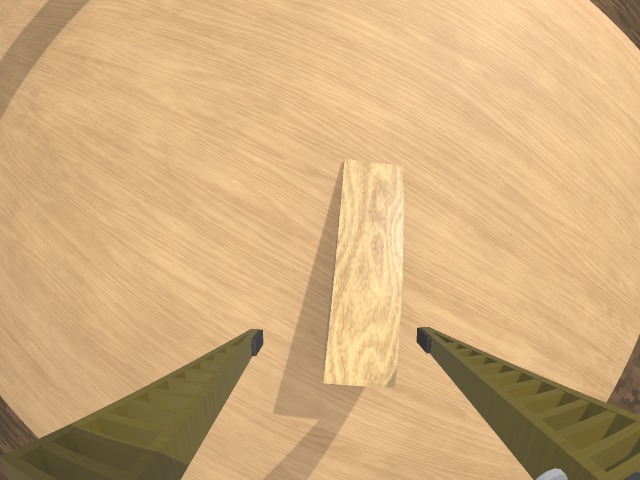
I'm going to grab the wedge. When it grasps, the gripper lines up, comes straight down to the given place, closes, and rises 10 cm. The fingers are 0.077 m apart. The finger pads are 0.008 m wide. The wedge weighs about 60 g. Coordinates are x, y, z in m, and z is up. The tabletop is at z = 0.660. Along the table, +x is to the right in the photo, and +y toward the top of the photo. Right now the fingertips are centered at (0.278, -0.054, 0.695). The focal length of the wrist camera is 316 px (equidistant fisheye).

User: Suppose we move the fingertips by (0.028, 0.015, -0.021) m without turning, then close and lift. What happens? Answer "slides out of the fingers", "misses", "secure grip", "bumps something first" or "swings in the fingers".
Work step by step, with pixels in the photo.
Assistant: Open fingertips: (320, 300) and (453, 296)
Their height above the table: 0.014 m
Way in: clear.
The fingers overlap it by 0.020 m from their tips.
Width at the pads: 0.034 m
Once gripped, the pads press on it head-on.
Weight: about 60 g
Center of mass: (363, 293), 0.004 m horizontally from the middle of where it's gripped
The pads can hold that.
Answer: secure grip

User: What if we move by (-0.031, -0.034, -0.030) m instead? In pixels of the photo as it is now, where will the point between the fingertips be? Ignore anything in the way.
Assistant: (287, 373)

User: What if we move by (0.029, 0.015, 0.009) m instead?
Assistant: (403, 312)

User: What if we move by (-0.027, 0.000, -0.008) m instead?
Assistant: (287, 332)

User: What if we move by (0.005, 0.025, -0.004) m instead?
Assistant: (350, 286)
